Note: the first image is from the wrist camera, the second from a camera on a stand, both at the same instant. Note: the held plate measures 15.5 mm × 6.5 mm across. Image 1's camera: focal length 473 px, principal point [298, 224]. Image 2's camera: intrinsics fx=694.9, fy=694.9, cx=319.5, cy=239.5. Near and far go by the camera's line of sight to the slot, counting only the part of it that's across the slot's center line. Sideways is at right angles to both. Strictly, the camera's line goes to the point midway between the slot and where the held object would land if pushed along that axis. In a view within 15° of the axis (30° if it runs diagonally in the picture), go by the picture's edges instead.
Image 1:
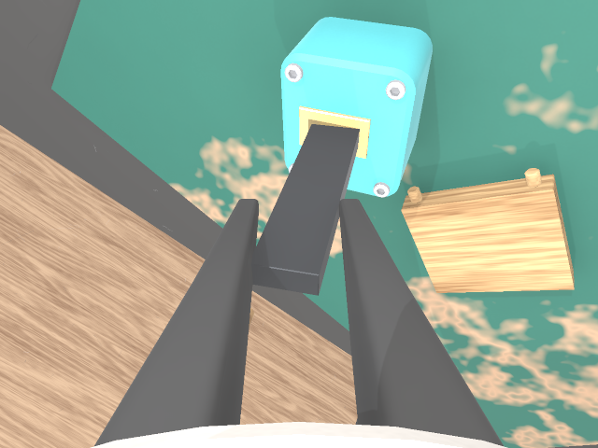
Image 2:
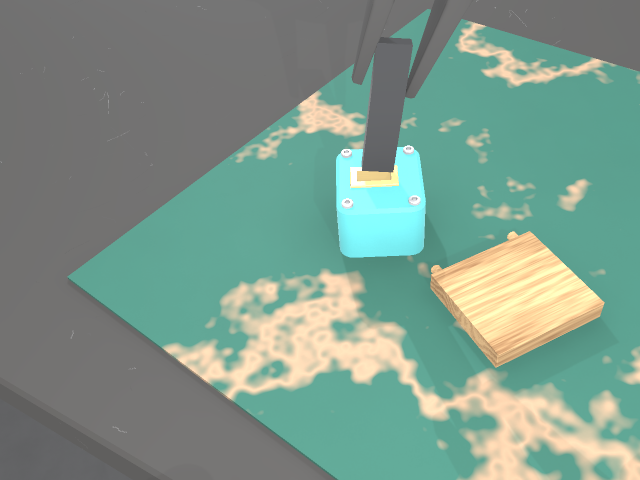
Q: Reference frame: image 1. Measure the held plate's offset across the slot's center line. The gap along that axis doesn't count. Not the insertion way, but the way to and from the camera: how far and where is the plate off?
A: 2 mm too close to the camera
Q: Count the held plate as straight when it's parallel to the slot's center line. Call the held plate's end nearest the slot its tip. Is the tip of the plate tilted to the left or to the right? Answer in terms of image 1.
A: The tip is tilted to the left.
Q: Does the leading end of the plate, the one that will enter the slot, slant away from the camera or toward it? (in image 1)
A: away
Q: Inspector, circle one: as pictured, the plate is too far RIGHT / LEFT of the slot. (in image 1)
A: Right
